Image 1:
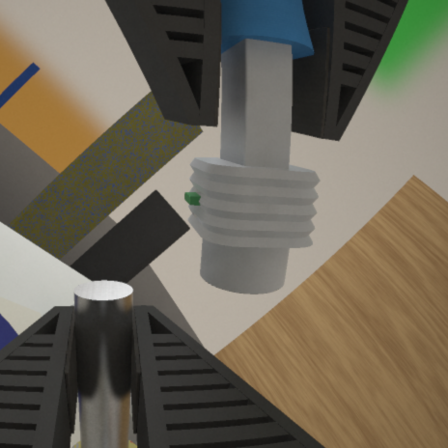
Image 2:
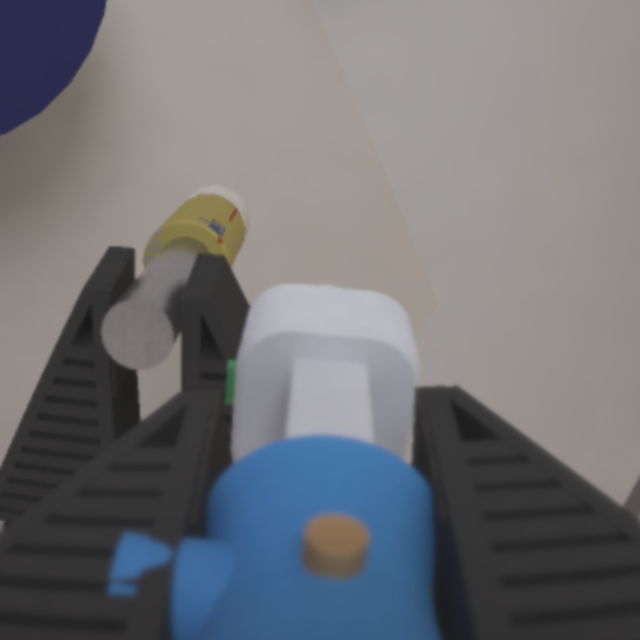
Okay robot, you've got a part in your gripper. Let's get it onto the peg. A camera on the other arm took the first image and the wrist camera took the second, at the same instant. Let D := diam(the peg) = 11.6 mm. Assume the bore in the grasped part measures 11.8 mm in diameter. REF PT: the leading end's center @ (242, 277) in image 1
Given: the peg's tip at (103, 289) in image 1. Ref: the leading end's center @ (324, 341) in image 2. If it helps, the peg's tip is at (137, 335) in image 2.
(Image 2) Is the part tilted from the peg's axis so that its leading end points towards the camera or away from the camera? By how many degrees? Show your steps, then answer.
If it were straight, the part would be seen about 20° from end-on
It's seen about 24° from end-on
Its rear end leans 24 - 20 = 4° away from the camera, so its leading end points towards the camera
Answer: Towards, 4°
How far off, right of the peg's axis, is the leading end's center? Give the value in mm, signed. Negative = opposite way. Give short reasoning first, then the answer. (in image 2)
Leading end at (324, 341), peg at (137, 335)
Gap along the axis ≈ 1.5 mm
Pushed straight on, it lands at (324, 337)
Its miss has a component of 179.2 px right
Scale that way ≈ 6.55 px/mm
Offset = 179.2 / 6.55 = 27.4 mm
Answer: 27.4
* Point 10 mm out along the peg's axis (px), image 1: (102, 239)
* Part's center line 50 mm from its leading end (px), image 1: (253, 30)
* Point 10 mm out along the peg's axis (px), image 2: (121, 359)
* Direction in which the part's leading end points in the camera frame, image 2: [0.02, -0.38, 0.92]
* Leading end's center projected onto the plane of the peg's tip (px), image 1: (241, 284)
